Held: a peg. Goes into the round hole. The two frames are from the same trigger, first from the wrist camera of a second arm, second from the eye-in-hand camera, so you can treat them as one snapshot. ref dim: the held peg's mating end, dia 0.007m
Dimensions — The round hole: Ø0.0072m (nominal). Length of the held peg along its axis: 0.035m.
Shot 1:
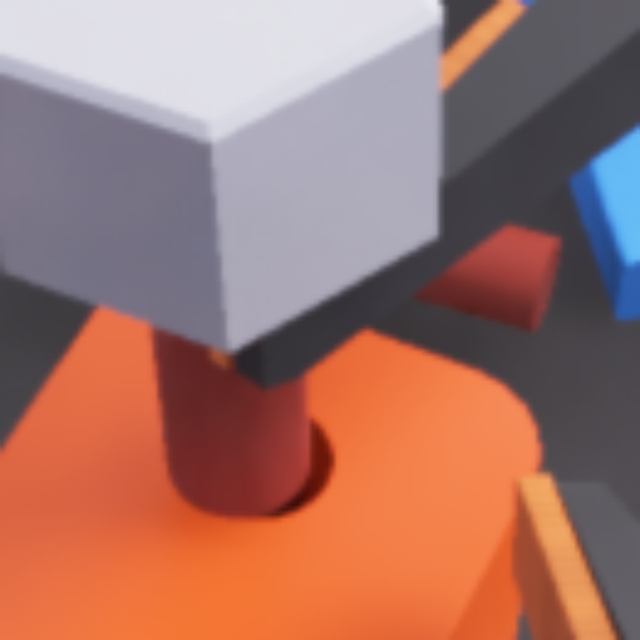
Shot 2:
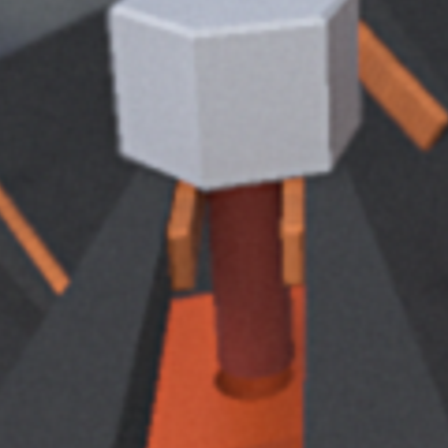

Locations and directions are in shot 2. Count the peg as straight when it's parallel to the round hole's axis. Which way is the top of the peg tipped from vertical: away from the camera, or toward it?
away
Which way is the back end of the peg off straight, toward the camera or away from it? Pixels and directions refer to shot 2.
Away from the camera, by 2°.
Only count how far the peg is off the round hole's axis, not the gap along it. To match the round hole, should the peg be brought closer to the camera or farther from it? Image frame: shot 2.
Closer
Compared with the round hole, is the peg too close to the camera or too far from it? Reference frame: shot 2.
Too far
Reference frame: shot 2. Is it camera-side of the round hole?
No.
